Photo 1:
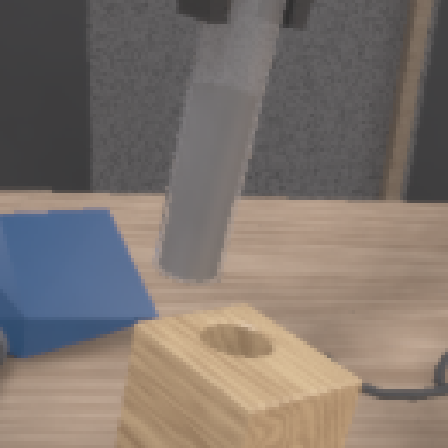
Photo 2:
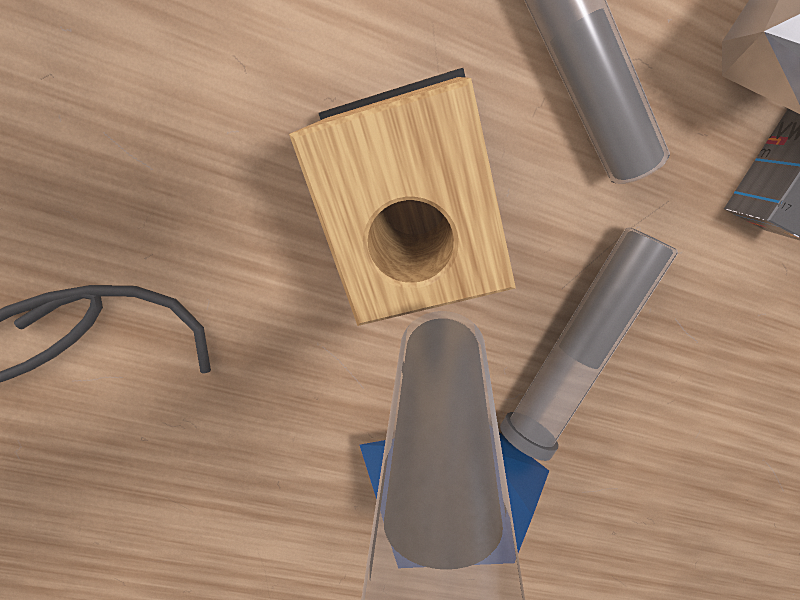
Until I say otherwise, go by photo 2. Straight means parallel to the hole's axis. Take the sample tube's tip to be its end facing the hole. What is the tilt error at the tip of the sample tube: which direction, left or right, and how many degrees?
Right, 1.7°

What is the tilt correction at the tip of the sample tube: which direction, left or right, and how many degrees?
Left, 1.7°

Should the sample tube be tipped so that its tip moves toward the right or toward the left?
Its tip should move toward the left.

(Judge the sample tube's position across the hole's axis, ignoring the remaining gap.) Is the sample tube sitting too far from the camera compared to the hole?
Yes

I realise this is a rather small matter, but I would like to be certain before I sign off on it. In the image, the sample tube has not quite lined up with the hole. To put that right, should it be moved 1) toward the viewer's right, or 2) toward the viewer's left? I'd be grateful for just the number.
2

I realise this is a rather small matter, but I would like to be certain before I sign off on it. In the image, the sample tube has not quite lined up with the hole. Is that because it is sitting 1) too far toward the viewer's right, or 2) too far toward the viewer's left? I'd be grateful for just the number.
1
